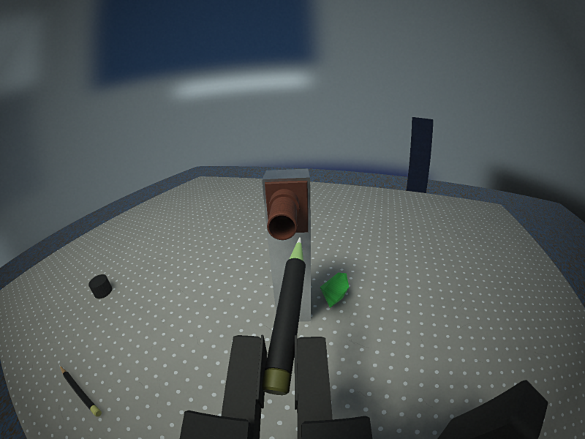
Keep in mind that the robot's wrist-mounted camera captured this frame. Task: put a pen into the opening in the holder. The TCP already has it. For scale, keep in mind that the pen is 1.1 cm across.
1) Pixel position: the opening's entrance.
(281, 227)
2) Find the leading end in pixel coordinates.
(299, 238)
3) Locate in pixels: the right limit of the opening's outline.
(295, 227)
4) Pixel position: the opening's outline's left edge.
(268, 227)
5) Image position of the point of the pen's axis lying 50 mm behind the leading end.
(289, 306)
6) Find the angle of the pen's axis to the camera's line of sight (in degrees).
41°
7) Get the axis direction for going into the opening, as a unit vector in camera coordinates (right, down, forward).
[0.01, -0.43, 0.90]
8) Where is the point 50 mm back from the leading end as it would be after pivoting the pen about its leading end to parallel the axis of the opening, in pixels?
(302, 293)
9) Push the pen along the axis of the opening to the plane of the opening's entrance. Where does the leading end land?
(299, 233)
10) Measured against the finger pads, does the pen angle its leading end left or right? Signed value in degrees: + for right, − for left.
+7
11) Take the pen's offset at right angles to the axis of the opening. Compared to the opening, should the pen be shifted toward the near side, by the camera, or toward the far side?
Toward the near side, 3.7 mm.
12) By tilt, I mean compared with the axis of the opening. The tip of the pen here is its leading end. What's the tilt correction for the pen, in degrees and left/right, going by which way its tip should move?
6° left
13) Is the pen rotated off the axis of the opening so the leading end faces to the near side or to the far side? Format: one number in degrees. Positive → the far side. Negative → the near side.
-12
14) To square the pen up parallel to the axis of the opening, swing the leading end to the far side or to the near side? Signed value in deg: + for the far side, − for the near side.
+12
